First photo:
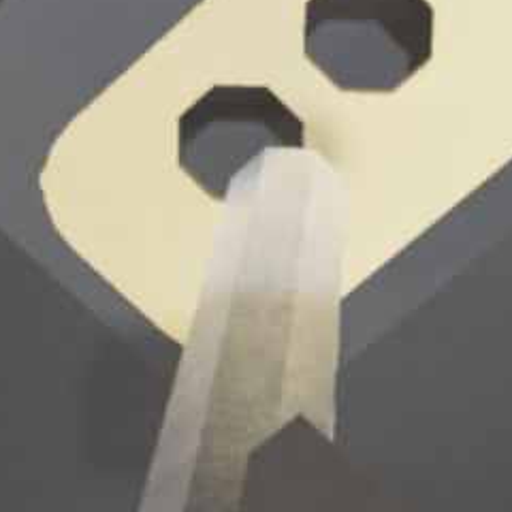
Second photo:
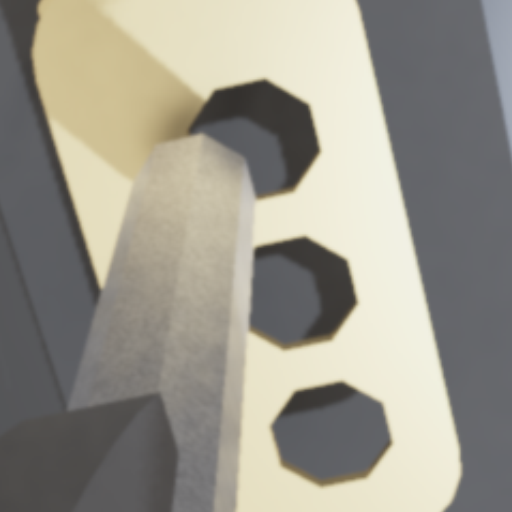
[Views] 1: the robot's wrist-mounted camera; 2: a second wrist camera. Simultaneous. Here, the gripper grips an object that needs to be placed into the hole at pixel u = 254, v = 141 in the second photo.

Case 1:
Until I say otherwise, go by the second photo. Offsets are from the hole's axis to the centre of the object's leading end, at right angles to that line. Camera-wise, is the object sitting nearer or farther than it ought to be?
farther
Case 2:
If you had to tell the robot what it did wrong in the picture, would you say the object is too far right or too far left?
I'd say it's too far left.
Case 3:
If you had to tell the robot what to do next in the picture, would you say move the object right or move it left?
I'd say move it right.
